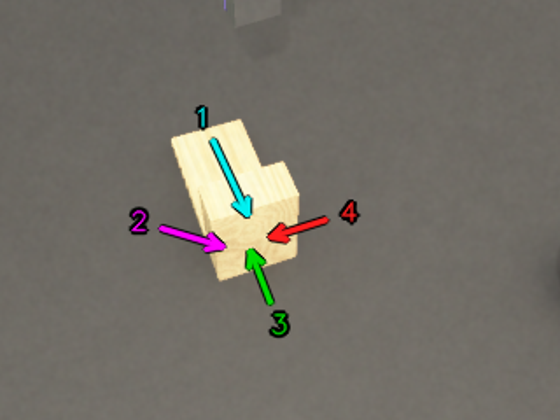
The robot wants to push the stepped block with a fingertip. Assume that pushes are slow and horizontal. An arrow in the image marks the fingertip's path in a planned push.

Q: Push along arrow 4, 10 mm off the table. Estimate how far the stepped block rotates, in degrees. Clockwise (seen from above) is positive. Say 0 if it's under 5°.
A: 19
